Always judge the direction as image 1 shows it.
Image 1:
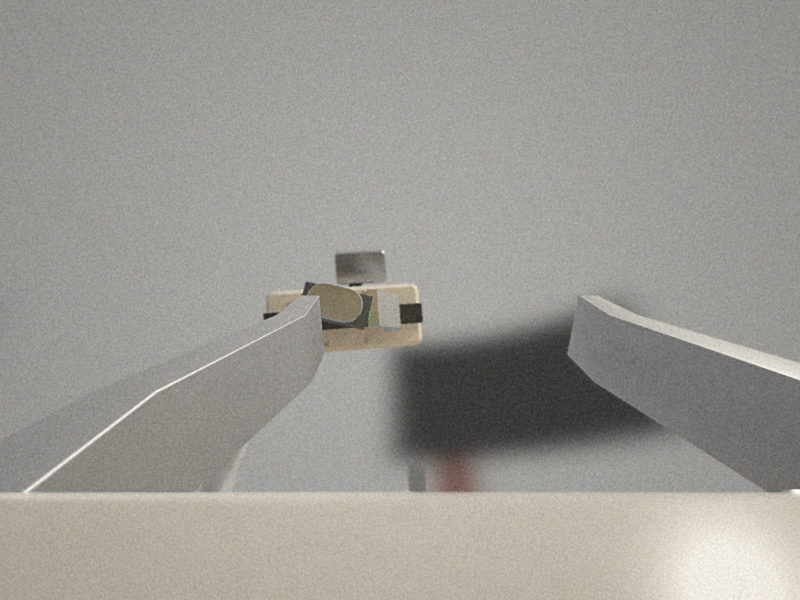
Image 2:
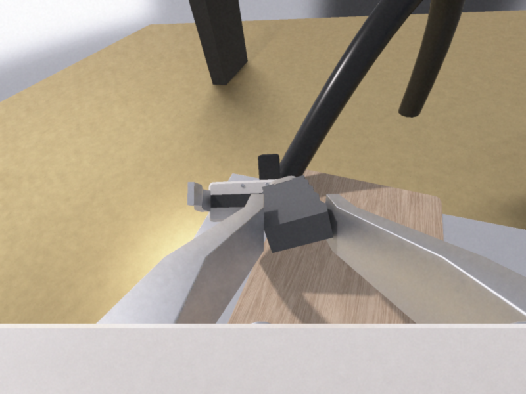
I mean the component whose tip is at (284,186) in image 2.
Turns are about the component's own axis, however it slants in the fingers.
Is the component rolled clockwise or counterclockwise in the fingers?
clockwise
